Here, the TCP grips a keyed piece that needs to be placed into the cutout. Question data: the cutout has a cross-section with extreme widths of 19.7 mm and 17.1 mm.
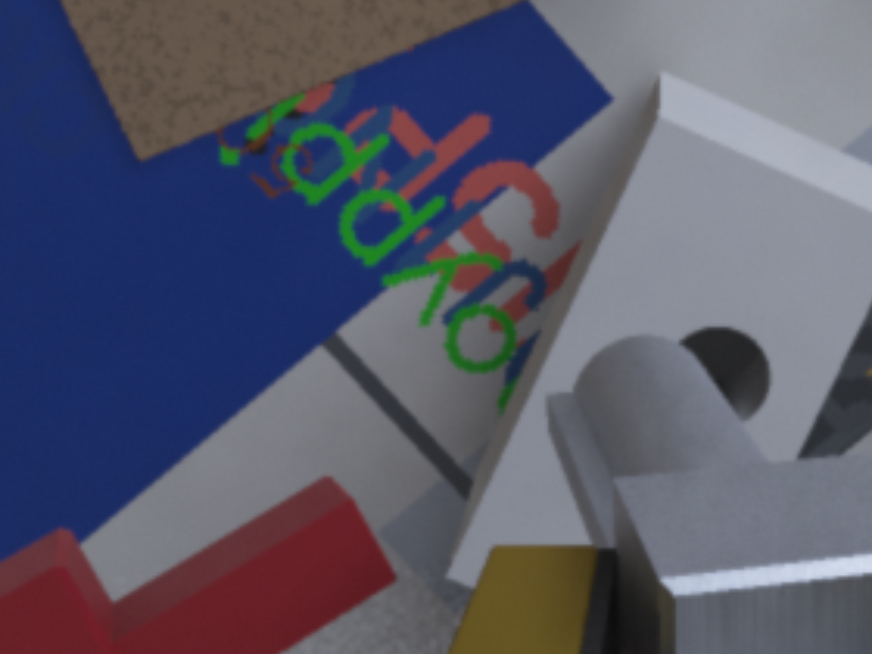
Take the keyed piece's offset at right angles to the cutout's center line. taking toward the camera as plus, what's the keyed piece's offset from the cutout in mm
+22 mm
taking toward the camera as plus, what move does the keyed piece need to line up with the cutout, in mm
-22 mm
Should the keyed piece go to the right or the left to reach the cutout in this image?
The right
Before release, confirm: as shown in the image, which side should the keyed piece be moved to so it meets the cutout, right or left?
Right
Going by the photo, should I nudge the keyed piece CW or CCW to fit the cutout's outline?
Nudge it 25° CW.
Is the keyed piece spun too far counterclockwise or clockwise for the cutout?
Counterclockwise
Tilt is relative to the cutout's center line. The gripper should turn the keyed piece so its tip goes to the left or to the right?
So the tip goes to the right.
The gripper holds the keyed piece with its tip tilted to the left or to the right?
The tip is tilted to the left.
